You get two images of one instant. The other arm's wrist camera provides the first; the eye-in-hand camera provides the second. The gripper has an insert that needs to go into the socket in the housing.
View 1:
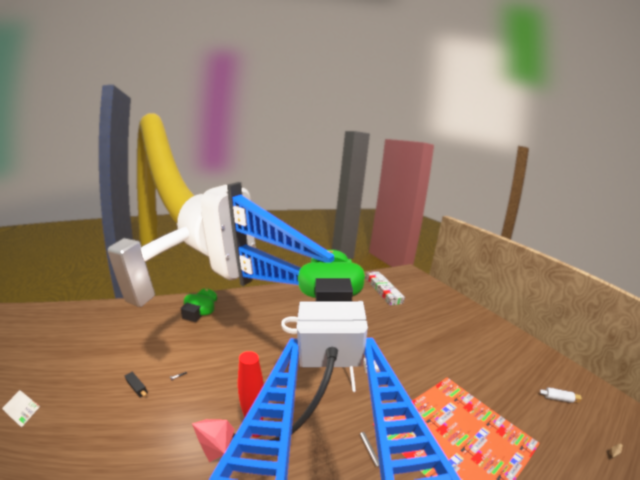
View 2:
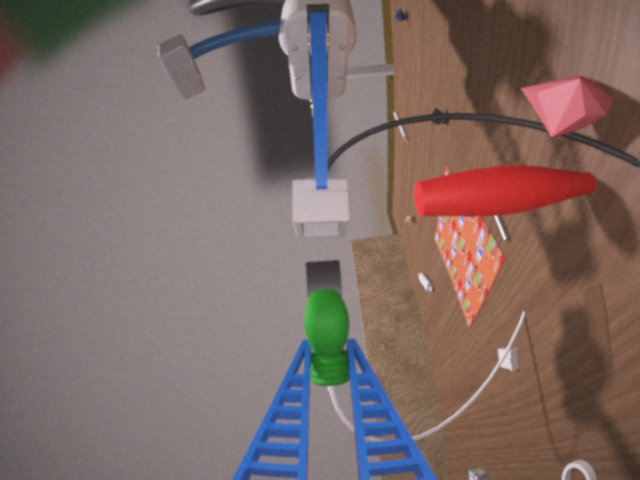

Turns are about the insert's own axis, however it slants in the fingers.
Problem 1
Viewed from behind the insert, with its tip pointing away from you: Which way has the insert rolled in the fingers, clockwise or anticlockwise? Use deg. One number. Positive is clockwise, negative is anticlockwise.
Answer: -1
